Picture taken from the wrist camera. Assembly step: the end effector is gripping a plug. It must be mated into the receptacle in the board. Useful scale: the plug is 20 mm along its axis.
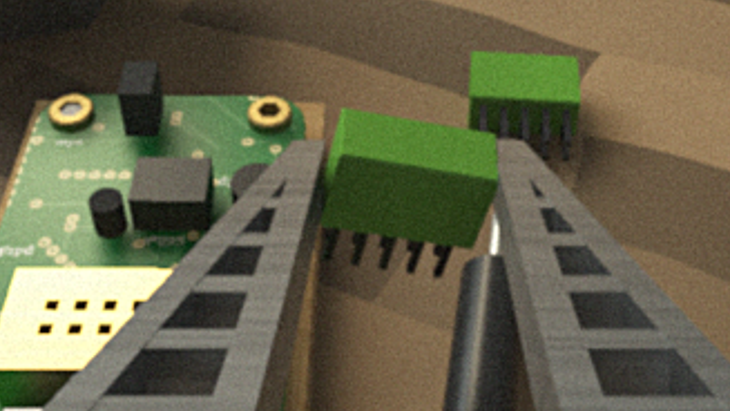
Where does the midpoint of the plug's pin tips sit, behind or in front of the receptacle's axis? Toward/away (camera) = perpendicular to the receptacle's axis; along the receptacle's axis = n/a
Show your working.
Lower end at [382, 255], receptacle at [107, 317]
Gap along the axis ≈ 1.7 mm
Pushed straight in, it lands at [382, 264]
Its miss has a component of 15.4 px away from the viewer
Scale that way ≈ 6.41 px/mm
Offset = 15.4 / 6.41 = 2.4 mm
Answer: Behind

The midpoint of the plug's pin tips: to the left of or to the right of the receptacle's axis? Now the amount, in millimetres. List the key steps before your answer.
Lower end at [382, 255], receptacle at [107, 317]
Gap along the axis ≈ 1.7 mm
Pushed straight in, it lands at [382, 264]
Its miss has a component of 279.2 px to the right
Scale that way ≈ 8.21 px/mm
Offset = 279.2 / 8.21 = 34.0 mm
Answer: Right, 34.0 mm

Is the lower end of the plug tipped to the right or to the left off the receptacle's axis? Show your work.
Lower end at [382, 255]
20 mm back along its center line: [420, 144]
If it were straight, that would be at [384, 141]
The difference has a component of 34.9 px to the right
At about 8.68 px/mm, that's 34.9 / 8.68 = 4.0 mm
Its upper end leans asin(4.0 / 20) = 12° that way, so its lower end points to the left
Answer: Left

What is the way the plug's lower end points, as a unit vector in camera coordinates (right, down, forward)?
[-0.23, 0.73, 0.64]
